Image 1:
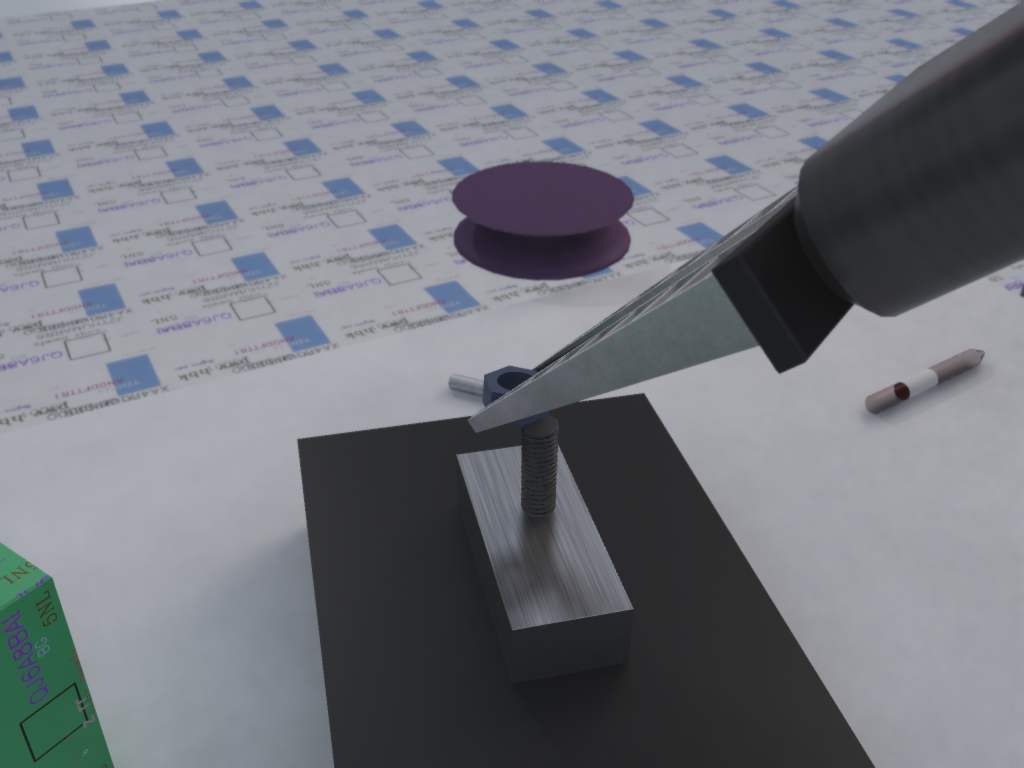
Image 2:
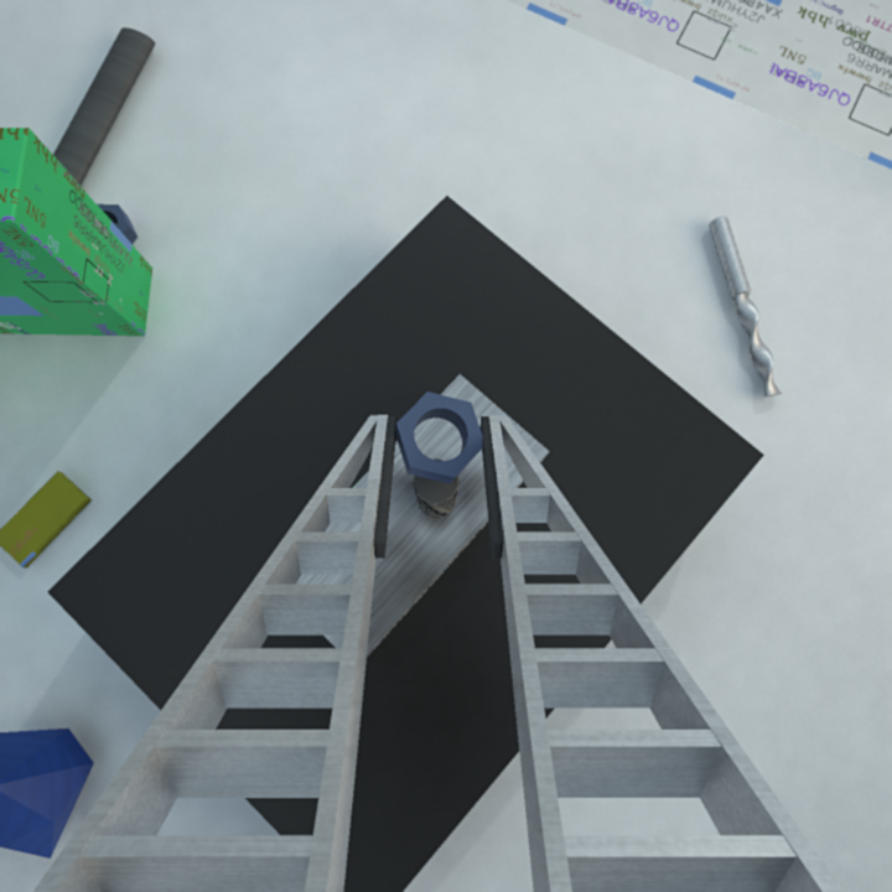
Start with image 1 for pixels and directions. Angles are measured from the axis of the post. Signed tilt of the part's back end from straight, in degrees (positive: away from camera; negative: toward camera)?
+5°
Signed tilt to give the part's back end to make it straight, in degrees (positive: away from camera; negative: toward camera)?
-5°
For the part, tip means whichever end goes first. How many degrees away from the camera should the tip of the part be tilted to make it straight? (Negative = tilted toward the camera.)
5°
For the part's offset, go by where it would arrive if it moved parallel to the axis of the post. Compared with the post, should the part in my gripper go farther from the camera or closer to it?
It should go closer to the camera.
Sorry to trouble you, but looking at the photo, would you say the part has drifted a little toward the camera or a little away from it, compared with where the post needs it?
away
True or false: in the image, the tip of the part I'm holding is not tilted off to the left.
False
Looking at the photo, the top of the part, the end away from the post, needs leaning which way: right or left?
left
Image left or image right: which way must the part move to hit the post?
Image right
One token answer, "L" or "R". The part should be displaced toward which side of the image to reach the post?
R
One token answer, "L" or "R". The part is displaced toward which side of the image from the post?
L
